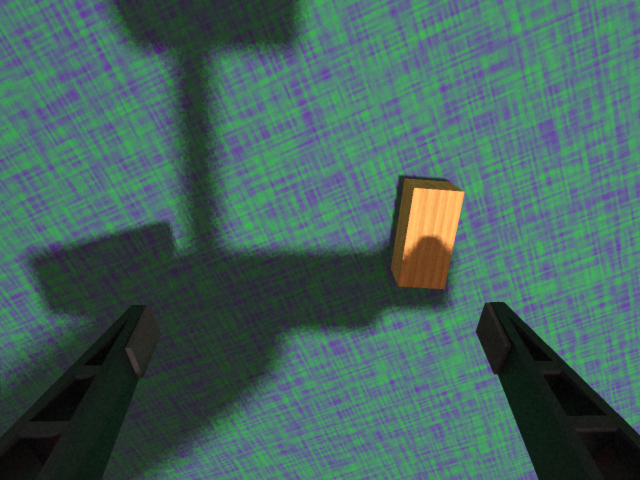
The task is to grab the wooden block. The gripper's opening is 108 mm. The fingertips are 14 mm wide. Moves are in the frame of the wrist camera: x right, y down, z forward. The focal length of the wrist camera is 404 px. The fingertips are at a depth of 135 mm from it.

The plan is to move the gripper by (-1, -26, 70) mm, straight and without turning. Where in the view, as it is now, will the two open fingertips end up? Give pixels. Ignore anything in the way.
(211, 241) and (424, 239)

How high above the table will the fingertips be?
-2 mm

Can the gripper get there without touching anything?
No.

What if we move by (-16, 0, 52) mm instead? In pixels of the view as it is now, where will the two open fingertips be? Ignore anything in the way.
(168, 297) and (401, 295)

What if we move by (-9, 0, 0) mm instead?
(130, 319) and (453, 316)

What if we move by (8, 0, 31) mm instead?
(207, 304) and (470, 302)

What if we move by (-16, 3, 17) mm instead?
(133, 318) and (420, 316)
